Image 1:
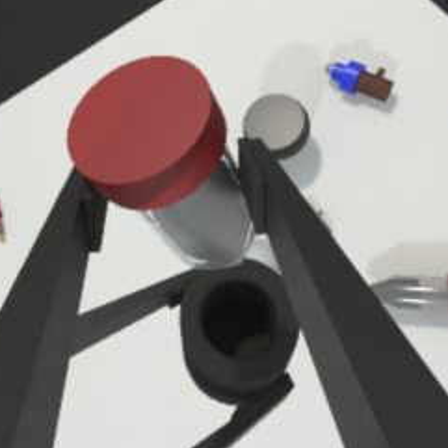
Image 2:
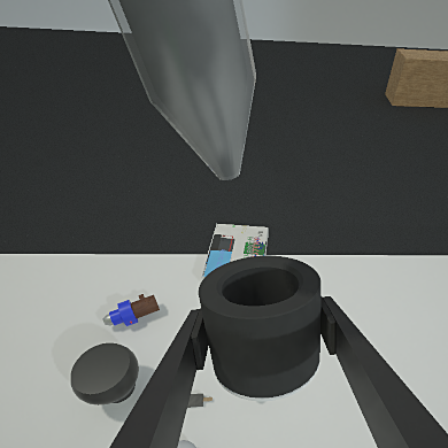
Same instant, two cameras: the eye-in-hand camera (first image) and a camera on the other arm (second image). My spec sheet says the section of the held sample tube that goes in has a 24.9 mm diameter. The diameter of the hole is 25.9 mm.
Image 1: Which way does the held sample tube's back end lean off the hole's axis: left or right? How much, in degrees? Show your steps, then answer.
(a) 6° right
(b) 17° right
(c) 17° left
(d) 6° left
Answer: Tip at [235, 254]
50 mm back along its center line: [175, 168]
If it were straight, that would be at [245, 156]
The difference has a component of 67.9 px left
At about 4.52 px/mm, that's 67.9 / 4.52 = 15.0 mm
Its back end leans asin(15.0 / 50) = 17° that way, so its tip points right
So: c
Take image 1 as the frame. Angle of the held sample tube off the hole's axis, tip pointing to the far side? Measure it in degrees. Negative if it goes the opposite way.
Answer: 5
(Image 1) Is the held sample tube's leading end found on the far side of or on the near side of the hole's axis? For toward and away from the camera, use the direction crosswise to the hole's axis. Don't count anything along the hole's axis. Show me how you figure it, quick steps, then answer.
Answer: Image 1: tip at [235, 254], hole at [239, 315]
Image 2: tip at [229, 174], hole at [260, 281]
Let g be the gap along the axis, d the offset away from image 1's camera, and s the offset to the right in image 1
s ≈ -3.5 mm
In image 1 it looks 15.6 mm out along the axis: 0.32 g + 0.95 d + 0.03 s = 15.6
In image 2 it looks 30.5 mm out along the axis: 0.87 g + 0.32 d + 0.38 s = 30.5
Solving: g = 34.8 mm, d = 4.8 mm
So: far side
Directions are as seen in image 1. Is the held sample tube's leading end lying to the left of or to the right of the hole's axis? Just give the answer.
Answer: left
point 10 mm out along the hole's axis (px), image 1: [241, 304]
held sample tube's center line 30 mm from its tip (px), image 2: [191, 45]
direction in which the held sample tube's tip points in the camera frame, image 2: [0.14, 0.68, 0.72]
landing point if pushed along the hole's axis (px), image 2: [242, 282]
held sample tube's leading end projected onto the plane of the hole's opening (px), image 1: [231, 299]
